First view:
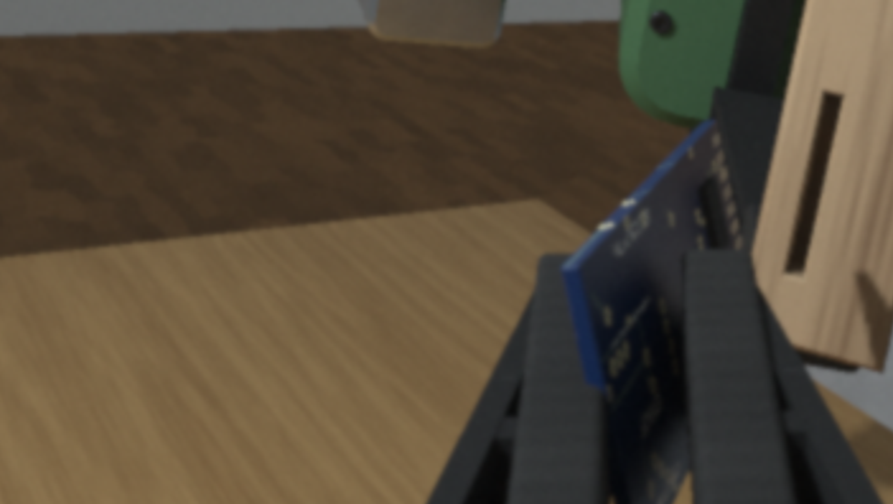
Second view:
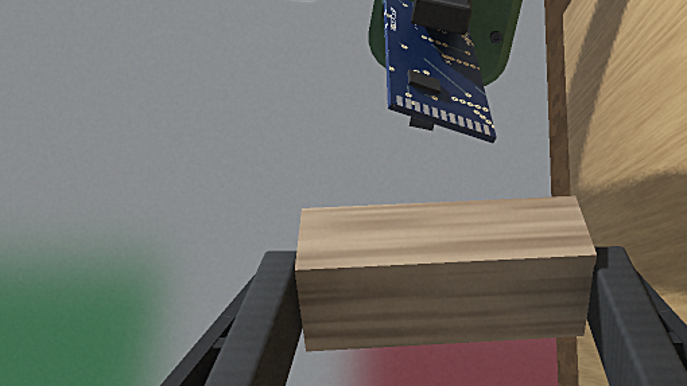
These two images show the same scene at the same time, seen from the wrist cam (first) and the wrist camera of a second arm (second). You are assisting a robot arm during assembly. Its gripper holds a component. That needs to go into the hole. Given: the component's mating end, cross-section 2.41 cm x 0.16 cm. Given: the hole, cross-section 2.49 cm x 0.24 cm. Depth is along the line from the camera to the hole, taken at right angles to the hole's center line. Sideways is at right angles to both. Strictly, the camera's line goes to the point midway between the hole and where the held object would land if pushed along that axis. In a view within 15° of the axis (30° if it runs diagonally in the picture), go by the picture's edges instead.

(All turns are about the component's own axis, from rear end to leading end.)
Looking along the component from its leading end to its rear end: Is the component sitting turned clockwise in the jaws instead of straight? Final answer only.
Yes

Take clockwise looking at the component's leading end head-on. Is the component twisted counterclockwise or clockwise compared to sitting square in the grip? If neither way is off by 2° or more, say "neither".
Clockwise

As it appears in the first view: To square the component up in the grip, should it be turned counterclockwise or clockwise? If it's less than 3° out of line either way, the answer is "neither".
Clockwise

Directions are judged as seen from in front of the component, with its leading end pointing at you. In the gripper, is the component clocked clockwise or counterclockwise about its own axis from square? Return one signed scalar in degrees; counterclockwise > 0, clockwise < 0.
-11
